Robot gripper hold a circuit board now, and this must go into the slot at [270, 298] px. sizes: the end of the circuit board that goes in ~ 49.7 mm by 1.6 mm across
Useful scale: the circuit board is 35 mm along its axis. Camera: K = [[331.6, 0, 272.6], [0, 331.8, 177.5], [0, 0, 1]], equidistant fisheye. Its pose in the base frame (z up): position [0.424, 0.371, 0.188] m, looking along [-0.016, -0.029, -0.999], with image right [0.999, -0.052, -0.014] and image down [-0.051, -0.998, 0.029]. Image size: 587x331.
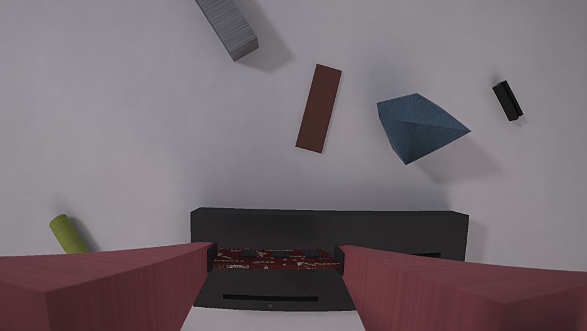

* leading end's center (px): [271, 250]
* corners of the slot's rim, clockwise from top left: [222, 294], [318, 296], [318, 301], [222, 298]
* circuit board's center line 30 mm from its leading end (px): [276, 264]
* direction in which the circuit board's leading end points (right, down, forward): [-0.07, 0.03, 1.00]
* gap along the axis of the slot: 8.1 mm
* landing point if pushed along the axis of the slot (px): [272, 246]

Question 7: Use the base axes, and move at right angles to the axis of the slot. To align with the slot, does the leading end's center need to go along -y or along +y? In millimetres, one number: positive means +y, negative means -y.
-28.7

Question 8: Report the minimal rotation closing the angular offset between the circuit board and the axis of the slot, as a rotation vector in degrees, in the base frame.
[3, -5, 0]

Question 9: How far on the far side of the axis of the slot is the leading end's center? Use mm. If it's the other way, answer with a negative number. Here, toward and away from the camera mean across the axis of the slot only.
-28.8

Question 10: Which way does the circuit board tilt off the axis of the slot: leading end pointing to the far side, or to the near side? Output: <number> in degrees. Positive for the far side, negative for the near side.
4

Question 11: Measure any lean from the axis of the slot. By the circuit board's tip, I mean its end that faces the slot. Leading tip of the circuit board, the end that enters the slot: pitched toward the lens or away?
Away
